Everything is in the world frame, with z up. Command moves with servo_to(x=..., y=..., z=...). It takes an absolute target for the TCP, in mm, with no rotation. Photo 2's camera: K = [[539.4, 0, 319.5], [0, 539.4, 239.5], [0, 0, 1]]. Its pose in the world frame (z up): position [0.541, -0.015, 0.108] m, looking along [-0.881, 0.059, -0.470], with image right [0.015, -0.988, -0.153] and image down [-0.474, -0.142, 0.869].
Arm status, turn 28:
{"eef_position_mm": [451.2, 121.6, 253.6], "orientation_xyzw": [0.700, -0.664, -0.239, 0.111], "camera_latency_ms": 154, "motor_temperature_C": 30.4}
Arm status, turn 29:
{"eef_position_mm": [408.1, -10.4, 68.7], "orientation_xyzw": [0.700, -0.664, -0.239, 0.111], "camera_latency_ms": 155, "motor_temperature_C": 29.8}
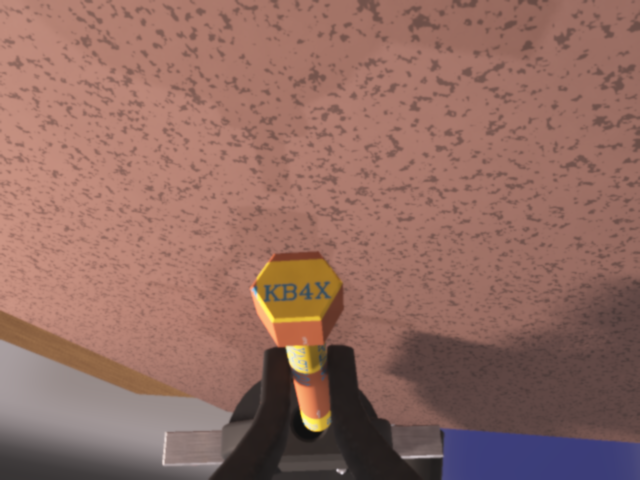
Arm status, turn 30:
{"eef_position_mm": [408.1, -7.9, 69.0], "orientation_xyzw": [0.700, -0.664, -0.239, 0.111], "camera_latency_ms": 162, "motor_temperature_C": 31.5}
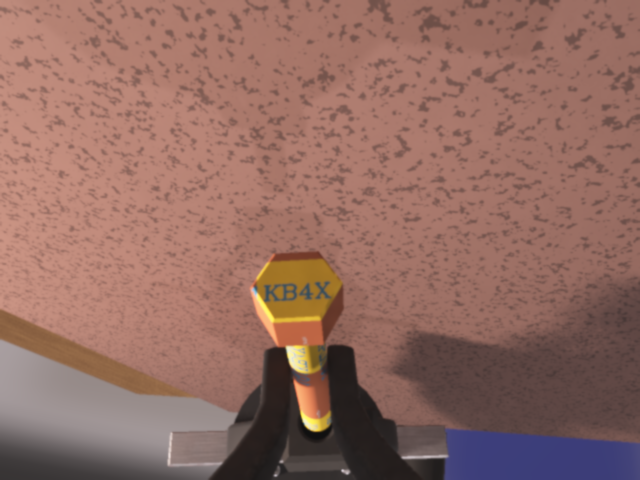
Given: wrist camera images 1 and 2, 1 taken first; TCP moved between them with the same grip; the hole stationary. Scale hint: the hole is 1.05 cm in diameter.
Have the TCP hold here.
servo_to(x=408.1, y=-7.9, z=69.0)
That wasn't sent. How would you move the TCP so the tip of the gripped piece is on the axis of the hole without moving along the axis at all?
servo_to(x=408.1, y=-7.9, z=69.2)
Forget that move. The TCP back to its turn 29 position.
servo_to(x=408.1, y=-10.4, z=68.7)
